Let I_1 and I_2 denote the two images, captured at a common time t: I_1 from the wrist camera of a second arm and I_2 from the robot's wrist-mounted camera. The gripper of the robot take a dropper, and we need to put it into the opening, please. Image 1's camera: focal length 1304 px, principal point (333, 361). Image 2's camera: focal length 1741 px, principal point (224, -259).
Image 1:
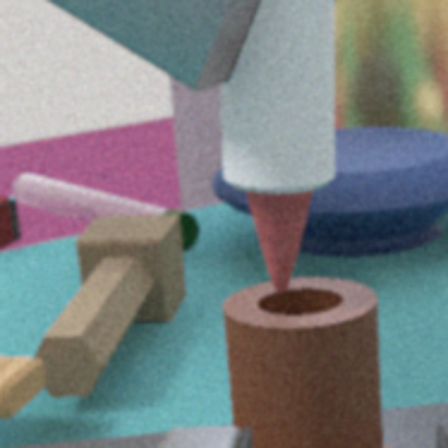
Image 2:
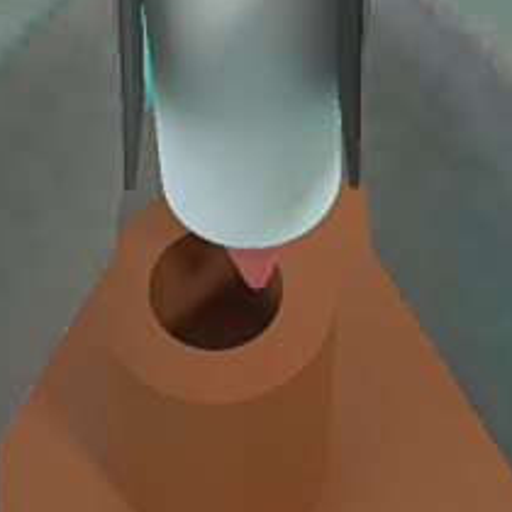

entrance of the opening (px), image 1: (300, 301)
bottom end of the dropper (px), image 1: (280, 289)
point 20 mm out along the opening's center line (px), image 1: (292, 174)
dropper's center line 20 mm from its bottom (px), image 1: (278, 158)
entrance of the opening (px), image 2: (215, 287)
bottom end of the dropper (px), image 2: (256, 278)
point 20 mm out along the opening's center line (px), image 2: (210, 174)
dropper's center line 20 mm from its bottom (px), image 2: (250, 154)
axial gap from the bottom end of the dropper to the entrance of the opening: 3.2 mm
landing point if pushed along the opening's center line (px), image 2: (257, 295)
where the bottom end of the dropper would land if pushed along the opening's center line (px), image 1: (282, 309)

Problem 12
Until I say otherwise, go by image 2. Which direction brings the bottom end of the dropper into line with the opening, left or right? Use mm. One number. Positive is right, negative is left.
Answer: -4.1

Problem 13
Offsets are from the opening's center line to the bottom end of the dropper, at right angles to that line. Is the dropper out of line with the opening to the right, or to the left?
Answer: right

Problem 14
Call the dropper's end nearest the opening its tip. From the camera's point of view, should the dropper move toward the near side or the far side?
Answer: Toward the far side.

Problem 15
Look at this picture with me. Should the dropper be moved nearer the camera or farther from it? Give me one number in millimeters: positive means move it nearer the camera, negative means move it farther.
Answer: -1.0 mm

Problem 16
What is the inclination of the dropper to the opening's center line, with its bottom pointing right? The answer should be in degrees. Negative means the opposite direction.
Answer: +1

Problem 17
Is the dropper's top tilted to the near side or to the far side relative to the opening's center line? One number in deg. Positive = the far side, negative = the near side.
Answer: +3

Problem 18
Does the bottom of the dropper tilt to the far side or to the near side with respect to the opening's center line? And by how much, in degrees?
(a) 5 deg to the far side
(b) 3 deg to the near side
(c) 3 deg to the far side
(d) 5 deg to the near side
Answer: b
